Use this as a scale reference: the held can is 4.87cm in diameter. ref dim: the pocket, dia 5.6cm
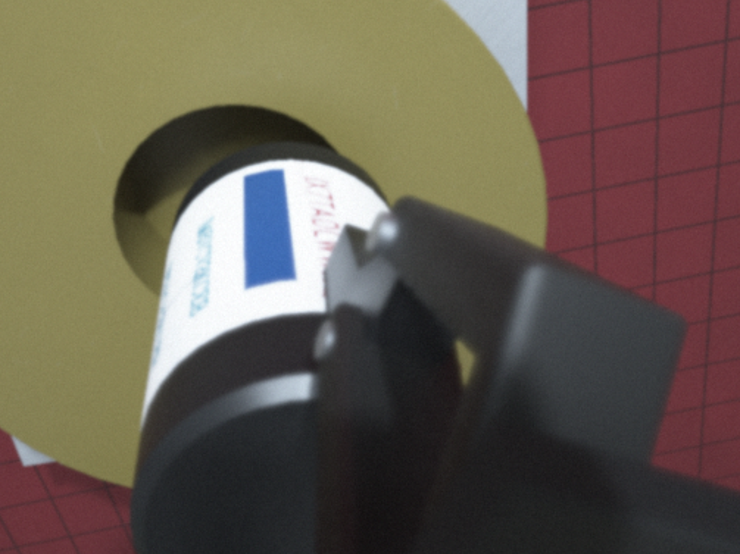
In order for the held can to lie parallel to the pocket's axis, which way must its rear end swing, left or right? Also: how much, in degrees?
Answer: left, 1°
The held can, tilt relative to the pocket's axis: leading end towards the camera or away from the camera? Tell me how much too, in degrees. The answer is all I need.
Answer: 0°
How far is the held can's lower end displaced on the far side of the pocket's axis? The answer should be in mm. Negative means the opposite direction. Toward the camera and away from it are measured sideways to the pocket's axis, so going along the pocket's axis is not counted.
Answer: +0.1
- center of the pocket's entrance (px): (239,221)
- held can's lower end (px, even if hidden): (285,242)
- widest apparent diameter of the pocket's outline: 247 px
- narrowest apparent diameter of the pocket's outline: 217 px
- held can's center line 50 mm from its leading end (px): (299,386)
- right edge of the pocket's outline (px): (360,220)
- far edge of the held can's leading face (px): (284,325)
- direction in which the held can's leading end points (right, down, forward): [-0.13, -0.49, 0.86]
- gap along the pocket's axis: 9.9 mm
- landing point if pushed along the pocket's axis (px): (284,221)
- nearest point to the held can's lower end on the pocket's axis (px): (238,242)
